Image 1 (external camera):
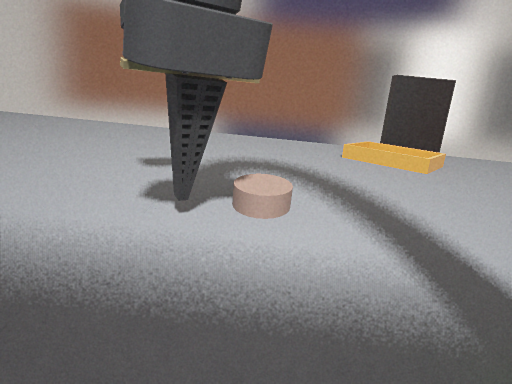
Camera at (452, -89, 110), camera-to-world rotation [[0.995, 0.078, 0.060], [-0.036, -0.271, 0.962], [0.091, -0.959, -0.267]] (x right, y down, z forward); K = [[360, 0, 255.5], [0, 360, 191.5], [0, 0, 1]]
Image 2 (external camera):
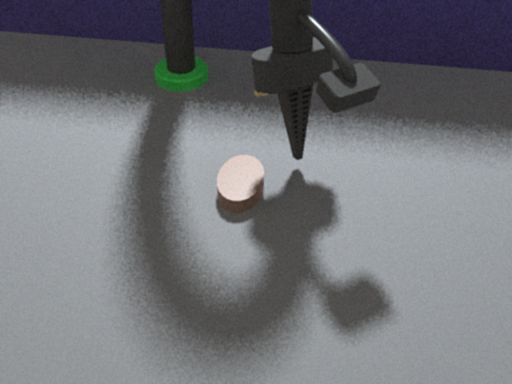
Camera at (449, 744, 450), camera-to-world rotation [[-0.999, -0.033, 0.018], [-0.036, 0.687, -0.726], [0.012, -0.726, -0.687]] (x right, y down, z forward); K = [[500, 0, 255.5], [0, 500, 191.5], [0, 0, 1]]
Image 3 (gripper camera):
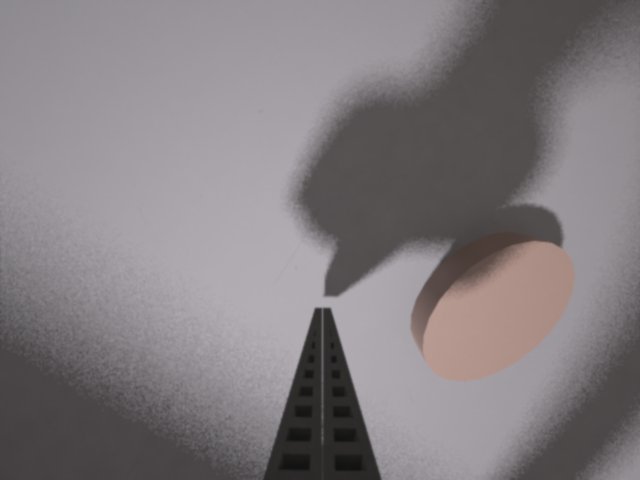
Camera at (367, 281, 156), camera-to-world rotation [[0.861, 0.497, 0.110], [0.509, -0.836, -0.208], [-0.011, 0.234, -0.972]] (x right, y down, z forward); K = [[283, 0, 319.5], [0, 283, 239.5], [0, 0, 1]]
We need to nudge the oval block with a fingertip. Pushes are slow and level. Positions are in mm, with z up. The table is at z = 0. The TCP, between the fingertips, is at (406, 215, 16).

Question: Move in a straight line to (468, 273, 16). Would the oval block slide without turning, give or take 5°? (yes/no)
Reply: no

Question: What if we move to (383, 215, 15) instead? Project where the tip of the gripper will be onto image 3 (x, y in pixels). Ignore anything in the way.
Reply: (287, 296)

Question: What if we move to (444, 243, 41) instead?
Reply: (427, 333)

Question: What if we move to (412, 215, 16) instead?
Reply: (333, 321)

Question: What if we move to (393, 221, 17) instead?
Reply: (307, 297)

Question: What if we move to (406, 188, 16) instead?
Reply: (298, 353)

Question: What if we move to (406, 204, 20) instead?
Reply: (312, 336)
